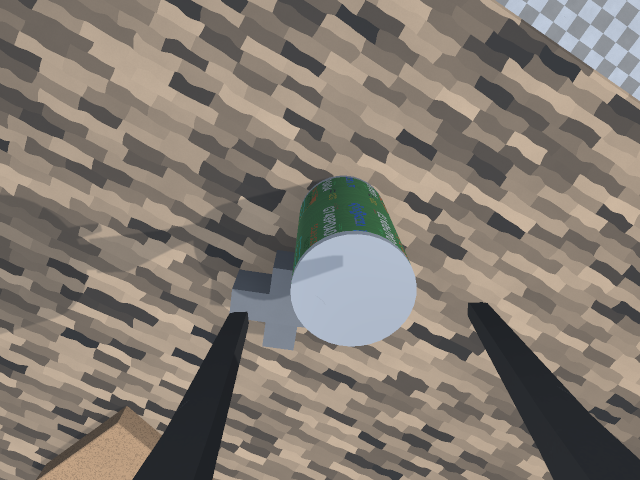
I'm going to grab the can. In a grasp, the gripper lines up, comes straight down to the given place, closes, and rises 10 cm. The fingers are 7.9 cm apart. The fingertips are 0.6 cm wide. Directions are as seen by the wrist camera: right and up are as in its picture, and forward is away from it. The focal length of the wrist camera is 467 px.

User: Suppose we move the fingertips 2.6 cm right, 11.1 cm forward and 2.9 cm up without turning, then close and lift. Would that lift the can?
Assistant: No.

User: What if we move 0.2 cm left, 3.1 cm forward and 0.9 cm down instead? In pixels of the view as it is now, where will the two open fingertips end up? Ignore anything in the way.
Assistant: (255, 325) and (440, 317)

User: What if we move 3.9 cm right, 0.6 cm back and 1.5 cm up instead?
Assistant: (357, 276) and (586, 267)

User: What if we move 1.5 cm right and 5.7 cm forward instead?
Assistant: (297, 297) and (461, 290)

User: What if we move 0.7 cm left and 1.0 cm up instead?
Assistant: (228, 289) and (447, 280)

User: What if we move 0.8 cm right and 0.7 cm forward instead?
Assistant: (272, 314) and (483, 305)

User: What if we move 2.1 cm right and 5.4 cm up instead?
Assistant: (305, 169) and (524, 159)

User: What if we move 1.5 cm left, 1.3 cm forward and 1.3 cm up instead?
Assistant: (214, 277) and (418, 269)

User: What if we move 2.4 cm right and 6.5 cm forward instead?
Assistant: (316, 295) and (474, 289)
